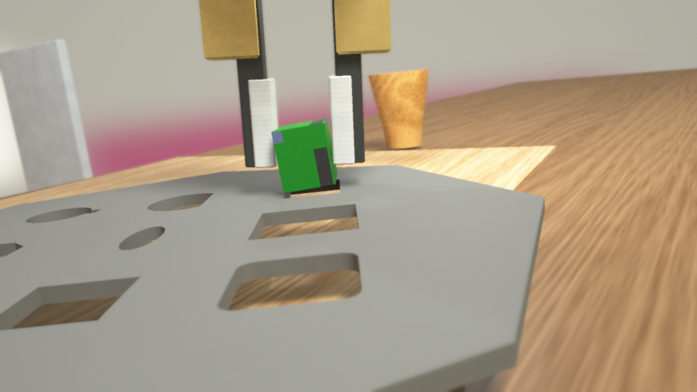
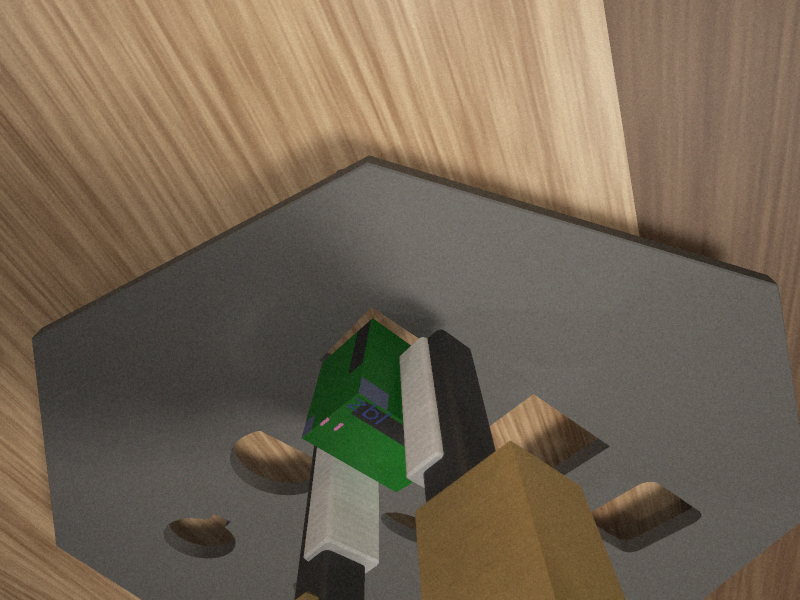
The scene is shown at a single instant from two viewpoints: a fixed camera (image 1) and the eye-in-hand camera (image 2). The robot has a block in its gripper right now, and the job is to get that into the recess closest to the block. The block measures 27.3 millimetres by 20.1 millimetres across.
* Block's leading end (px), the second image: (389, 369)
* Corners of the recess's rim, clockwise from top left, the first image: (289, 184), (339, 179), (340, 192), (283, 198)
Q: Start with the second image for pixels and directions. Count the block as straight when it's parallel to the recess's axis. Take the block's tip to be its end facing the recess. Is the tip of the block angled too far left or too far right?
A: Too far right
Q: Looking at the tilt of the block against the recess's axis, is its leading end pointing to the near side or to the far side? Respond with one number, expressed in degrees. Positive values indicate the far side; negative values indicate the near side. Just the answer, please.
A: -2.6
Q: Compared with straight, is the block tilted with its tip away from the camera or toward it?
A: It's tilted with its tip toward the camera.
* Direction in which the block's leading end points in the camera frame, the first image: [0.18, 0.97, 0.19]
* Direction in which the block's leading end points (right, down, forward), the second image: [0.08, -0.60, 0.80]
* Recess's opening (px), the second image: (390, 363)
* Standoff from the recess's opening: 2 mm
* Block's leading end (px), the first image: (312, 183)
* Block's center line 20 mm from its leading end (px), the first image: (302, 134)
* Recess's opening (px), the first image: (313, 188)
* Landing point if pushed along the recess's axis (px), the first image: (312, 188)
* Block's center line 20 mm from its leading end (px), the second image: (381, 432)
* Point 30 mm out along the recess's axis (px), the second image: (386, 459)
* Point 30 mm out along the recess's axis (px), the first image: (304, 114)
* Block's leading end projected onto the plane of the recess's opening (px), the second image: (389, 363)
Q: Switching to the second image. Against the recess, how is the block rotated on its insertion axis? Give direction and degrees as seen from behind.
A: Clockwise 1.7°
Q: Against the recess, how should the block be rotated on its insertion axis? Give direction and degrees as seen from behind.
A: Anticlockwise 1.7°
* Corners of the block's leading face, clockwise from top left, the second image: (322, 361), (372, 317), (456, 376), (403, 413)
